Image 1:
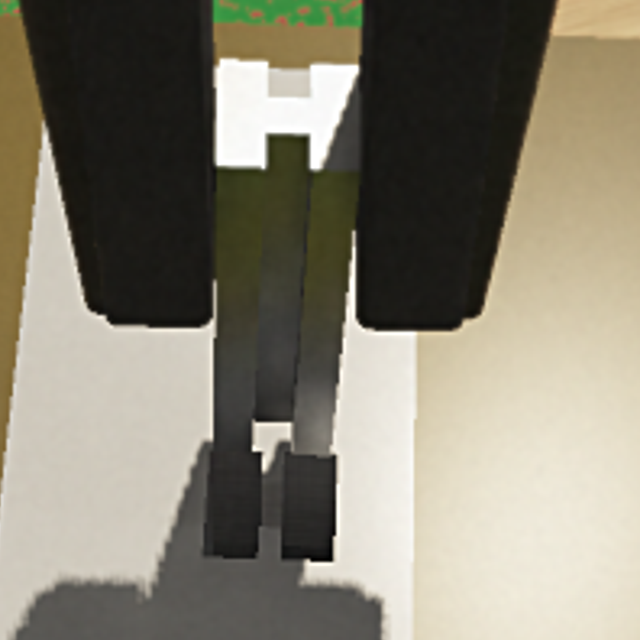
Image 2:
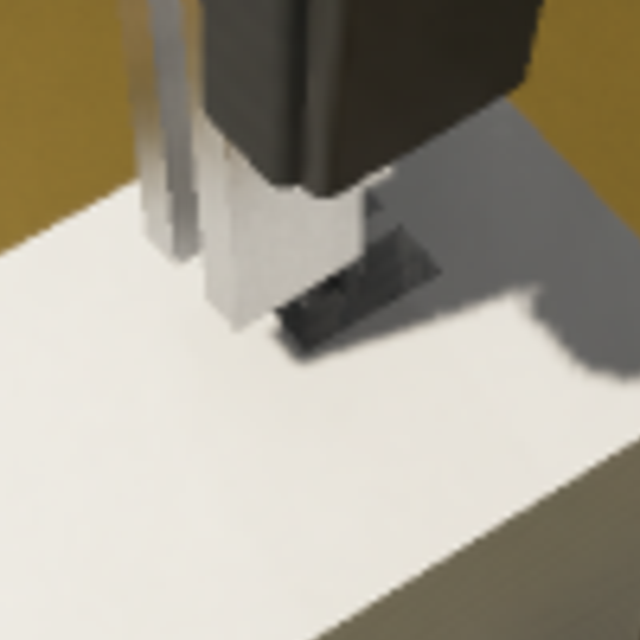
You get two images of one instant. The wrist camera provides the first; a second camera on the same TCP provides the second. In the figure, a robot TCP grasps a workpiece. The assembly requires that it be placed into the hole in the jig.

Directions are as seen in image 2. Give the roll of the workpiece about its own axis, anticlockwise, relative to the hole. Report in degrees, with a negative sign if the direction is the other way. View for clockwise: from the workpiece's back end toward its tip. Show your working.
Across its tip, its midline runs from (190, 284) to (314, 207)
Matched to the hole, that would run from (189, 282) to (315, 209)
So it's rolled about 2° anticlockwise
Answer: 2
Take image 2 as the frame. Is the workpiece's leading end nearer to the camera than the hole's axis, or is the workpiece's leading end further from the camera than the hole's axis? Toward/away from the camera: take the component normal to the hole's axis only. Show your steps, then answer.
Image 2: tip at (252, 245), hole at (325, 255)
Image 1: tip at (272, 406), hole at (270, 504)
Let g be the gap along the axis, d the offset away from image 2's camera, and s the offset to the right in image 2
s ≈ -4.7 mm
In image 2 it looks 0.4 mm out along the axis: 0.64 g + 0.77 d + 0.02 s = 0.4
In image 1 it looks 7.8 mm out along the axis: 0.62 g - 0.49 d - 0.61 s = 7.8
Solving: g = 5.1 mm, d = -3.6 mm
Answer: nearer
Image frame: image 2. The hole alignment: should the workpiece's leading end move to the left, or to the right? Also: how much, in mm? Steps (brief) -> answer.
Tip at (252, 245), hole at (325, 255)
Gap along the axis ≈ 5.1 mm
Pushed straight in, it lands at (252, 298)
Its miss has a component of 71.7 px to the left
Scale that way ≈ 15.13 px/mm
Offset = 71.7 / 15.13 = 4.7 mm
Answer: right, 4.7 mm
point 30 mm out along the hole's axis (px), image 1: (270, 220)
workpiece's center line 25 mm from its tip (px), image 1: (287, 150)
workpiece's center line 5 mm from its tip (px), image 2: (249, 188)
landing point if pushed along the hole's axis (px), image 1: (272, 448)
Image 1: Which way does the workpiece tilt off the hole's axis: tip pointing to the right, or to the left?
left
